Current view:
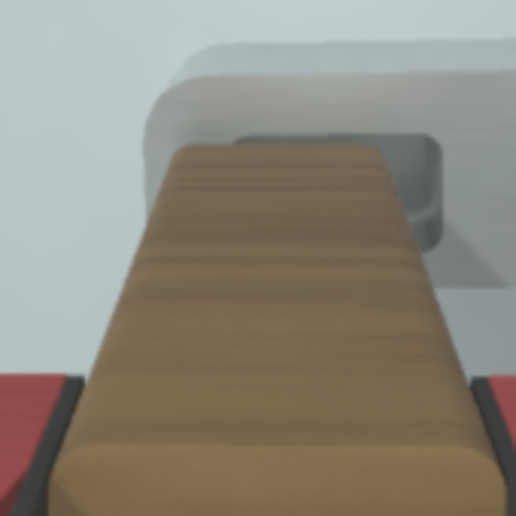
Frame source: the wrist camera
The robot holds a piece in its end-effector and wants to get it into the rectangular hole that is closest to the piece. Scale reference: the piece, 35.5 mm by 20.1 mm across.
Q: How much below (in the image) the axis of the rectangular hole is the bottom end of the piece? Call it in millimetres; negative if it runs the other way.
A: 0.2
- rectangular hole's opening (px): (334, 195)
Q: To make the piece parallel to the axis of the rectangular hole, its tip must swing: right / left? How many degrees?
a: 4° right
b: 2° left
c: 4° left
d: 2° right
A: d
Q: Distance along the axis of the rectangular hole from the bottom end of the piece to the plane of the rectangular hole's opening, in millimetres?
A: Can't tell exactly from nearly end-on: roughly 0 to 14 mm. A look from the side would settle it.
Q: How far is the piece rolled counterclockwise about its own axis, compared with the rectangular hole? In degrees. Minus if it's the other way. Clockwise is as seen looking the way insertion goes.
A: -1
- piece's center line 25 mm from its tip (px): (278, 242)
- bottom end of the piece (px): (278, 205)
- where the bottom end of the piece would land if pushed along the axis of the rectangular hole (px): (279, 196)
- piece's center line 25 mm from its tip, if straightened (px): (273, 242)
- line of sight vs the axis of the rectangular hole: 12°
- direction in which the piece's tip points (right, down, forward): [0.00, -0.20, 0.98]
